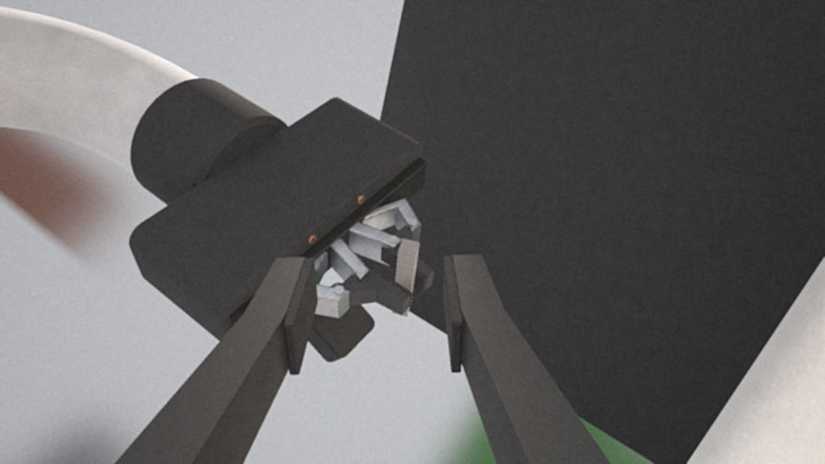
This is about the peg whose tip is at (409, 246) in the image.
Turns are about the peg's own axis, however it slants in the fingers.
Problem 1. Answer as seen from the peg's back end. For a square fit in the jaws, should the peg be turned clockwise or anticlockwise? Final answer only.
anticlockwise
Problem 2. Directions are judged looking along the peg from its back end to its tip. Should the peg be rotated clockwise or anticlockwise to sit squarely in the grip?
anticlockwise
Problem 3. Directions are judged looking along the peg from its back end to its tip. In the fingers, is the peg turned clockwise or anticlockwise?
clockwise
